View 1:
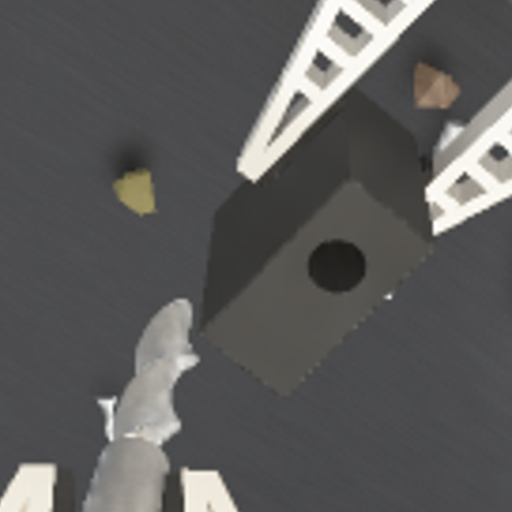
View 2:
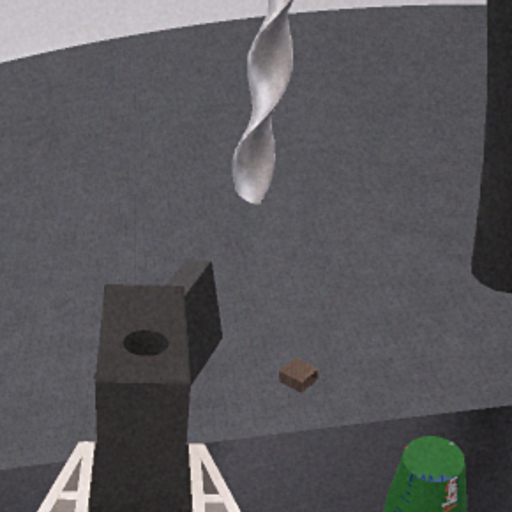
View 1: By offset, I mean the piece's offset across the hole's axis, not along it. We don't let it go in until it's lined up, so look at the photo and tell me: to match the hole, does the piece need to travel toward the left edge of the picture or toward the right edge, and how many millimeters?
Toward the right edge, 21 mm

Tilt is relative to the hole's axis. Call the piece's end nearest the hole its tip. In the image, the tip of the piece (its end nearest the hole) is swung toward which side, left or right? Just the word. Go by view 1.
right

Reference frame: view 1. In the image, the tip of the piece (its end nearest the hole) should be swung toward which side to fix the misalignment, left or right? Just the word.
left

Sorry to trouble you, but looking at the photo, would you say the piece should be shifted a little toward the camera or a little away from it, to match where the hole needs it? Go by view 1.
away

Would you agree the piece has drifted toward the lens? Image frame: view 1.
Yes

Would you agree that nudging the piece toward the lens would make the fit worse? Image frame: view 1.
Yes

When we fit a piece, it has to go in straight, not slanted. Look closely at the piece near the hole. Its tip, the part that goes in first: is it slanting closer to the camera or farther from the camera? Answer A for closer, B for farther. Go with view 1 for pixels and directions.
B
